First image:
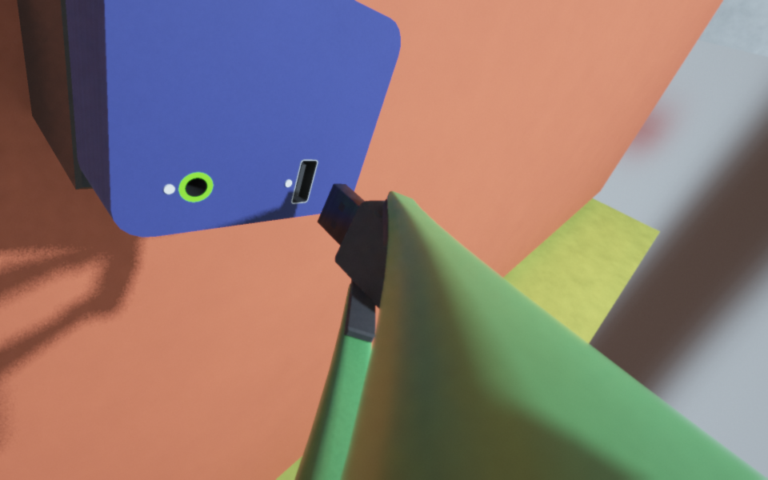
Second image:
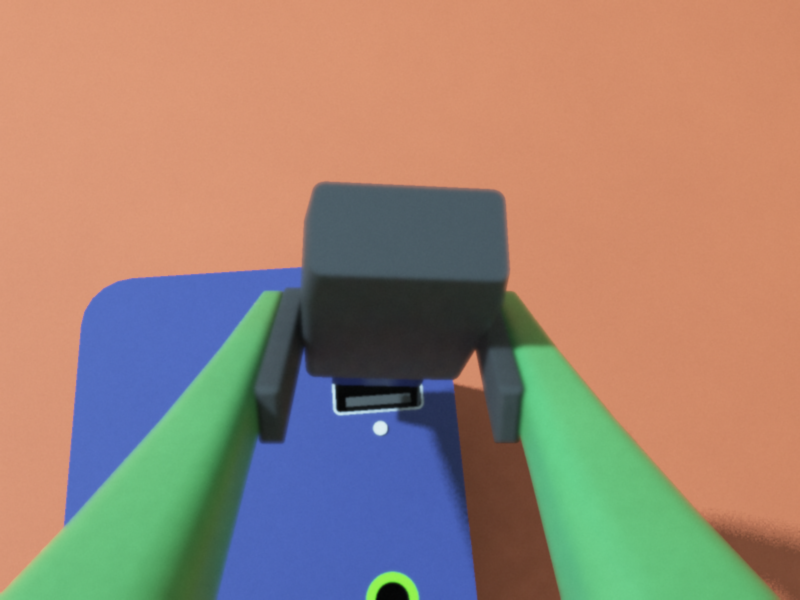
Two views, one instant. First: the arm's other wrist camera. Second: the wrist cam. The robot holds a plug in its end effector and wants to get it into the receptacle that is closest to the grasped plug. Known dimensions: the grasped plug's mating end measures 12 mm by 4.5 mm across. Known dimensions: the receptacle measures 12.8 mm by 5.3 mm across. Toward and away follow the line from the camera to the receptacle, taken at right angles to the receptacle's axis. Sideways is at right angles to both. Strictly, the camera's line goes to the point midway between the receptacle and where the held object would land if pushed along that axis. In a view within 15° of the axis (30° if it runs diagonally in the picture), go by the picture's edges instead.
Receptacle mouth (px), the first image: (304, 182)
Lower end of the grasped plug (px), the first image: (330, 202)
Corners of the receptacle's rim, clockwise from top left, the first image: (301, 160), (317, 160), (306, 201), (291, 203)
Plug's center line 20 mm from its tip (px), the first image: (380, 250)
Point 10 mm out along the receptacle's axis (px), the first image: (326, 199)
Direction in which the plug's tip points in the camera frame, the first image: [-0.66, -0.61, 0.45]
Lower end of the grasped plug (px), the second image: (376, 369)
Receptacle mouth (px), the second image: (377, 392)
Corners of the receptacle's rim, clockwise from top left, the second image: (334, 378), (418, 372), (422, 406), (335, 413)
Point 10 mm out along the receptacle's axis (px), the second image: (377, 373)
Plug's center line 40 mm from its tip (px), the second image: (408, 237)
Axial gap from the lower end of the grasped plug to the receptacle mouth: 12 mm
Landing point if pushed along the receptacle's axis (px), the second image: (377, 392)
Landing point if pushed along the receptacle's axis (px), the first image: (304, 182)
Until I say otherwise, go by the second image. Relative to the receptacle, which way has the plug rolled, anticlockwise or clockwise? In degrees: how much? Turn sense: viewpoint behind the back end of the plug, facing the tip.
Clockwise, 4 degrees
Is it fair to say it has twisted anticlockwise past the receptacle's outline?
No
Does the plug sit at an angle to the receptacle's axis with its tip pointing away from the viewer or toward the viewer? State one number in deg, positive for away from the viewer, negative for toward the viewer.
1
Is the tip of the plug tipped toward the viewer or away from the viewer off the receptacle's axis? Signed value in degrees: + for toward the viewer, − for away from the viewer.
-1
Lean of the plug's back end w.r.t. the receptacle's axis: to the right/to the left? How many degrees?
Right, 5 degrees
